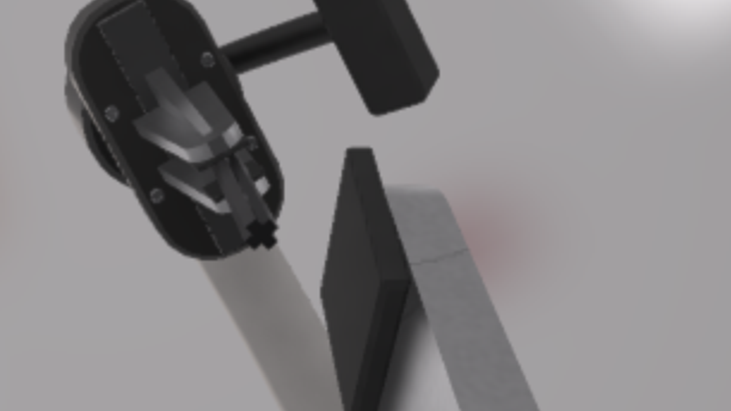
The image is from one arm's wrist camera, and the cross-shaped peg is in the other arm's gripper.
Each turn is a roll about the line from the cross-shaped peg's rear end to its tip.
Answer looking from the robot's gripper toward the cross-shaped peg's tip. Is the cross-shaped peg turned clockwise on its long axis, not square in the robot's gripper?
yes

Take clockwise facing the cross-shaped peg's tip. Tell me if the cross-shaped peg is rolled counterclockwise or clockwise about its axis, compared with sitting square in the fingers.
counterclockwise
